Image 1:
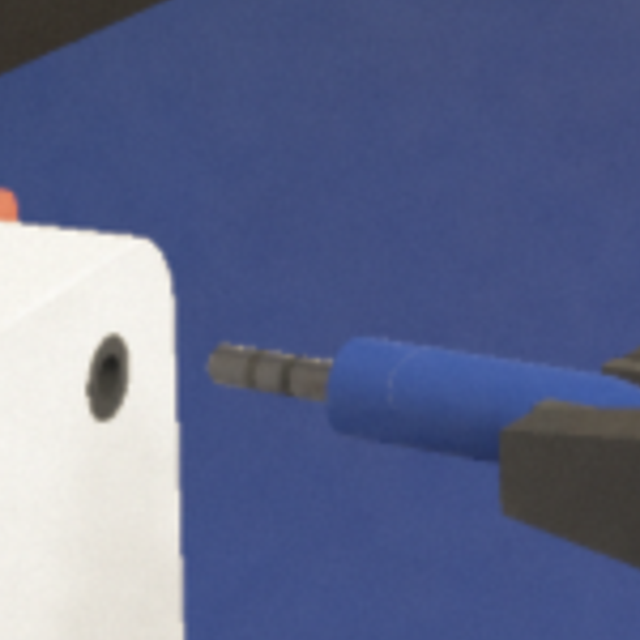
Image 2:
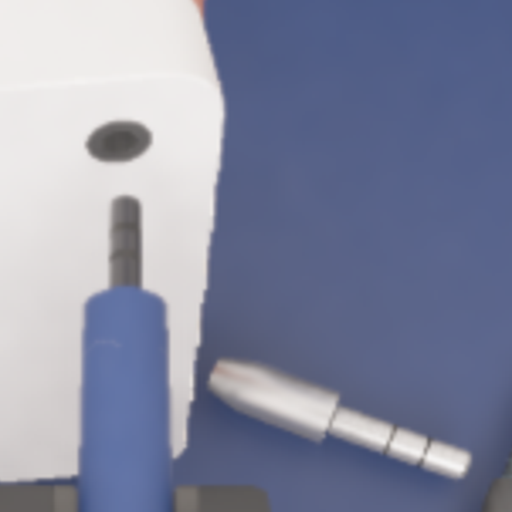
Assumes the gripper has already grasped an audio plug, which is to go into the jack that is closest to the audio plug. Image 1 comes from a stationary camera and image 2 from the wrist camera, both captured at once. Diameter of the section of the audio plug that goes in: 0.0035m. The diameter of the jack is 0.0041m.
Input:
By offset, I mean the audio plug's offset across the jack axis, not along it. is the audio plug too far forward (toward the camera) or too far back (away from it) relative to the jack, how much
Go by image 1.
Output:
too far forward, 1.9 mm
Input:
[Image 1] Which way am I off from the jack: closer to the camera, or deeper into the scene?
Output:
Closer to the camera.
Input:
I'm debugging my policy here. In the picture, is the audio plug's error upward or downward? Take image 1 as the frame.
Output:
Upward
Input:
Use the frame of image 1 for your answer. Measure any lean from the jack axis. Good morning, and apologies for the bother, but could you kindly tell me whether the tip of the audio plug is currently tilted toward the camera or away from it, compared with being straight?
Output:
Away
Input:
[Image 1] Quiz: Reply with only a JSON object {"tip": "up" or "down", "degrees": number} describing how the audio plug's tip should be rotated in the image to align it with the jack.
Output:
{"tip": "down", "degrees": 2}
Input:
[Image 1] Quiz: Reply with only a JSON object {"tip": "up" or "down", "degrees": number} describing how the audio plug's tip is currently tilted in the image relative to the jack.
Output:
{"tip": "up", "degrees": 2}
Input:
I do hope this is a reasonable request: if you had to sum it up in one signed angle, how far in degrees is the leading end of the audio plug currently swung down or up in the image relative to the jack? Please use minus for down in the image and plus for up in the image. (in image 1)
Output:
+2°
